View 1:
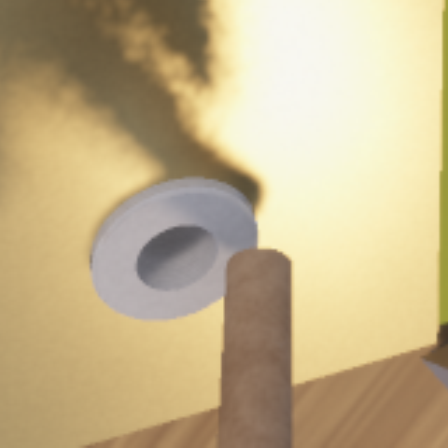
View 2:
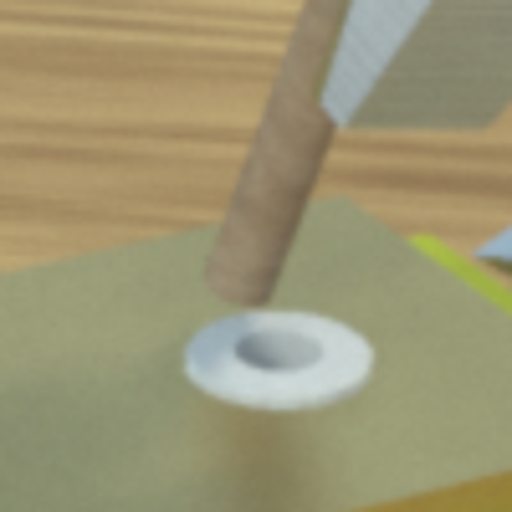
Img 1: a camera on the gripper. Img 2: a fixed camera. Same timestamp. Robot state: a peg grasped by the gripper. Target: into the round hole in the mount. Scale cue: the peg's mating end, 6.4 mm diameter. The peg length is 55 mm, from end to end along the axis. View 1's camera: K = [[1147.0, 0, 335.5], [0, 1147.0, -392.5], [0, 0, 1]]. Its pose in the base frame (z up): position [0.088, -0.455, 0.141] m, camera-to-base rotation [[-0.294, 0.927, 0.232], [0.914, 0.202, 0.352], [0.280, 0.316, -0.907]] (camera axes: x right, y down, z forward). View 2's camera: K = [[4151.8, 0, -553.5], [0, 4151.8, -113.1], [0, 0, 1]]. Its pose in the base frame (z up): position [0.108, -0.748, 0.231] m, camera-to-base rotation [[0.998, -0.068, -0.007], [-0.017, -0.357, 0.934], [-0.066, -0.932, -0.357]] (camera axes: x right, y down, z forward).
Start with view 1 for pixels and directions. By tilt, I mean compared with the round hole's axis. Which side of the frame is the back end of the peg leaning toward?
Left

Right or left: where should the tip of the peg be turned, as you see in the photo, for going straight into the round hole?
left

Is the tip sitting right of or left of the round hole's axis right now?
right

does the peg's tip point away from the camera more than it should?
no

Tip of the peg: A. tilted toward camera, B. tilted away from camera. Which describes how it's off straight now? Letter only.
A
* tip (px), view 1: (259,266)
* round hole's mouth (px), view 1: (177,258)
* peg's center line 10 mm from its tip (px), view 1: (256,380)
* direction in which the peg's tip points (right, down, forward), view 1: [-0.03, -0.51, 0.86]
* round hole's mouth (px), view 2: (278,350)
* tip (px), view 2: (237,285)
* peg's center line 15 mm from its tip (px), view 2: (288,151)
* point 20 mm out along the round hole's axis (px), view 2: (280,147)
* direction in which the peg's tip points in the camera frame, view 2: [-0.20, 0.84, 0.50]
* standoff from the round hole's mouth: 3.2 mm
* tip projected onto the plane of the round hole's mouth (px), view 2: (237,316)
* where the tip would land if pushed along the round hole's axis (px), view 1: (252,239)

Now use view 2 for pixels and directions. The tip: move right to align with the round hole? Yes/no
yes

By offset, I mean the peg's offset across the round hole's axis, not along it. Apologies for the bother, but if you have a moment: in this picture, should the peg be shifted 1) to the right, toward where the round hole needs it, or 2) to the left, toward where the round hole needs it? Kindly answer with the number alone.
1
